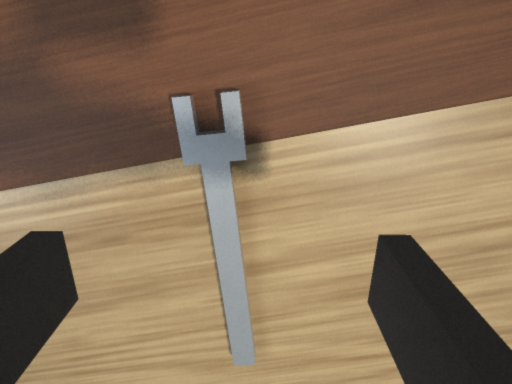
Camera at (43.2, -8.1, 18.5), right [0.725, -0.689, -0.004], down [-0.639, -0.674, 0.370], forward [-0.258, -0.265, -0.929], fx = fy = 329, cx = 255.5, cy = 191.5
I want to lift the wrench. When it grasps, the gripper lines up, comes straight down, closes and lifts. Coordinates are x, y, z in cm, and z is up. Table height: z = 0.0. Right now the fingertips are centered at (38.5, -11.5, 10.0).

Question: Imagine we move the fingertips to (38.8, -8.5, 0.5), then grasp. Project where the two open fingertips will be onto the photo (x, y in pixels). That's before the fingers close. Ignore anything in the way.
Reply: (122, 125) and (287, 127)

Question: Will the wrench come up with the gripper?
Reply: Yes

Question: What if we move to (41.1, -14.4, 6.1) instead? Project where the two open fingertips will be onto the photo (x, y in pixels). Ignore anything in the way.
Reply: (218, 216) and (433, 218)

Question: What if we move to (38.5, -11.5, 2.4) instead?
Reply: (150, 179) and (323, 180)

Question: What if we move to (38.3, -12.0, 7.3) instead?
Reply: (118, 233) and (352, 236)

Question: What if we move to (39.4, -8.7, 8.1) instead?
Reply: (49, 159) and (324, 162)

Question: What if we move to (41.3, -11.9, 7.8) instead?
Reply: (163, 187) and (422, 190)

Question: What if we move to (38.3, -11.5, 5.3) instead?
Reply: (127, 204) and (332, 206)

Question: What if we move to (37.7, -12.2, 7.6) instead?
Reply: (111, 251) and (344, 253)

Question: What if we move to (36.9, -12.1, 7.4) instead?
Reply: (99, 257) and (327, 259)
